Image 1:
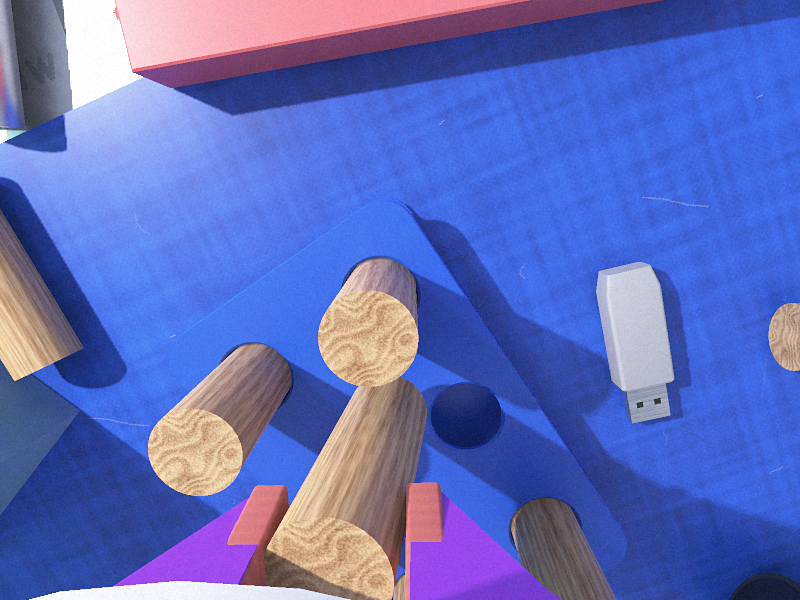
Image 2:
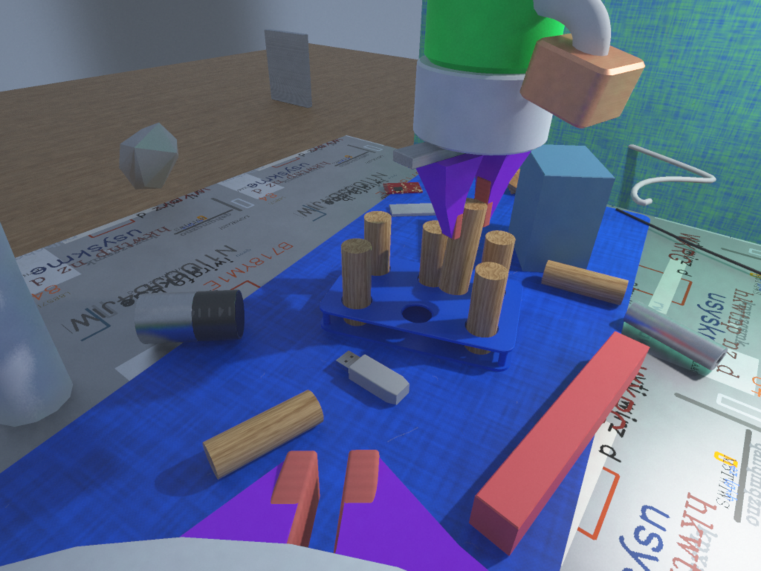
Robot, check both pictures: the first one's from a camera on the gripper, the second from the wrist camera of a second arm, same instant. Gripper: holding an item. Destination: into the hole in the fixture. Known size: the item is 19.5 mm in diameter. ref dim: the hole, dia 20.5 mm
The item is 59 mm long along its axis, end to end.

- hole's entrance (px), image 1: (466, 417)
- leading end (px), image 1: (388, 411)
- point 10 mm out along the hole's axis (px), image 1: (470, 433)
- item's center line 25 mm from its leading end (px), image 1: (370, 460)
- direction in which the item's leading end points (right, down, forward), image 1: [0.13, -0.21, 0.97]
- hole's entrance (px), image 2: (417, 312)
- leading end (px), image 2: (453, 287)
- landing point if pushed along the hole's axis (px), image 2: (450, 308)
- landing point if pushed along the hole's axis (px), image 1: (390, 385)

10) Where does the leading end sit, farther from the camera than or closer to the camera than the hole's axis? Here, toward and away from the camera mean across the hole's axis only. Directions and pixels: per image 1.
closer

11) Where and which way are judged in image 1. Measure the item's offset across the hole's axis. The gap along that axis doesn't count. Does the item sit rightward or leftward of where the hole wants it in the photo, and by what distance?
Leftward, 20.6 mm

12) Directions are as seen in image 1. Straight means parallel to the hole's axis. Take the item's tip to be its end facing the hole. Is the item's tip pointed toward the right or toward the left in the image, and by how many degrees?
Toward the right, 6°

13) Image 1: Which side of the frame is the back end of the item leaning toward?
Left
